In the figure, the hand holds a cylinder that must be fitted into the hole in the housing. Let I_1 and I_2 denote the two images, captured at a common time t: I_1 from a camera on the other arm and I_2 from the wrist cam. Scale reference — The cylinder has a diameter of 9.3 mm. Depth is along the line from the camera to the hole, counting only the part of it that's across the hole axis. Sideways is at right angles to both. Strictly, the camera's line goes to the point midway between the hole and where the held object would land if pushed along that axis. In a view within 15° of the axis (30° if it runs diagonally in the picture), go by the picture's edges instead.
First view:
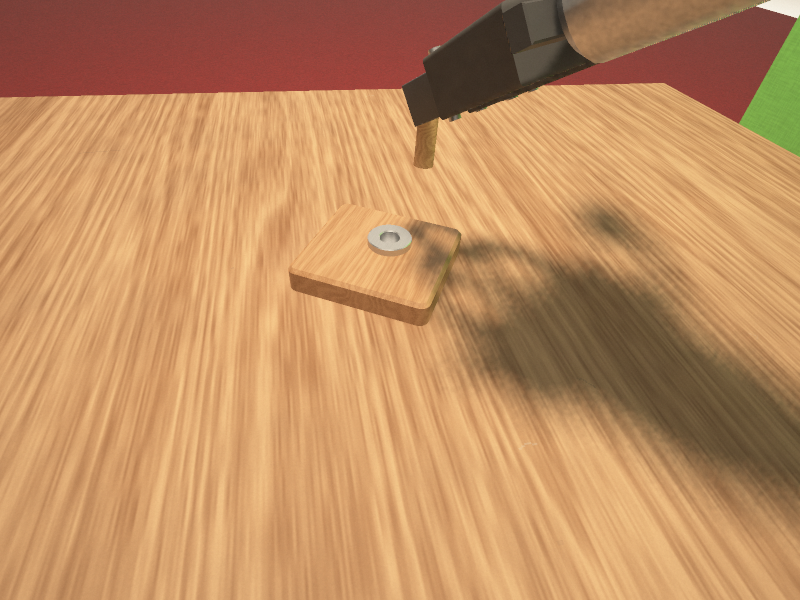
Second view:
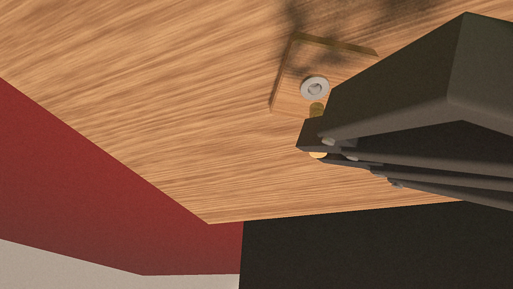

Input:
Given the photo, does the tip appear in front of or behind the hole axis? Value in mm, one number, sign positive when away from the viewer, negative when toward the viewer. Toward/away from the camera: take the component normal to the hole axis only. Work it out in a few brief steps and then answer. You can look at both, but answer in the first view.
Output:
The first view: tip at [423, 165], hole at [389, 236]
The second view: tip at [316, 107], hole at [314, 89]
Let g be the gap along the axis, d the offset away from the first view's camera, and s the offset to the right in the first view
s ≈ 14.2 mm
In the first view it looks 34.0 mm out along the axis: 0.82 g + 0.58 d - 0.02 s = 34.0
In the second view it looks -1.3 mm across the axis (right is positive): -0.96 d + 0.27 s = -1.3
Solving: g = 38.0 mm, d = 5.3 mm
Answer: +5.3

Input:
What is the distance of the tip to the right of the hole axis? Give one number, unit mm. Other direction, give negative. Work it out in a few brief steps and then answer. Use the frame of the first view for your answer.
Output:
Tip at [423, 165], hole at [389, 236]
Gap along the axis ≈ 38.2 mm
Pushed straight in, it lands at [417, 232]
Its miss has a component of 27.0 px to the right
Scale that way ≈ 1.91 px/mm
Offset = 27.0 / 1.91 = 14.1 mm
Answer: +14.1

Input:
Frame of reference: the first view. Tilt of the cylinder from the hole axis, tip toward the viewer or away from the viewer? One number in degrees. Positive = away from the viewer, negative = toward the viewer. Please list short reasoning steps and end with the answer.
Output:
If it were straight, the cylinder would be seen about 64° from end-on
It's seen about 71° from end-on
Its rear end leans 71 - 64 = 7° away from the viewer, so its tip points toward the viewer
Answer: -7

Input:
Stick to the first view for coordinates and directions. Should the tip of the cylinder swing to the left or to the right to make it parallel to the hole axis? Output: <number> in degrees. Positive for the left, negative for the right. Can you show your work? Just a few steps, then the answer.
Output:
Tip at [423, 165]
10 mm back along its center line: [425, 143]
If it were straight, that would be at [425, 144]
The difference has a component of 0.4 px to the right
At about 2.19 px/mm, that's 0.4 / 2.19 = 0.2 mm
Its rear end leans asin(0.2 / 10) = 1° that way, so its tip points to the left
Answer: -1
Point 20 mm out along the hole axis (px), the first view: [391, 203]
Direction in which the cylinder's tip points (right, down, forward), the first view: [-0.07, 0.80, 0.59]
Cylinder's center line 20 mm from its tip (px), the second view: [317, 129]
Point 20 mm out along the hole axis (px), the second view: [318, 105]
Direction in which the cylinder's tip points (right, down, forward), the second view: [0.16, -0.75, 0.64]
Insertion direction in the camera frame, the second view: [0.04, -0.76, 0.64]
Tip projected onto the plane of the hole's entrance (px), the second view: [309, 74]
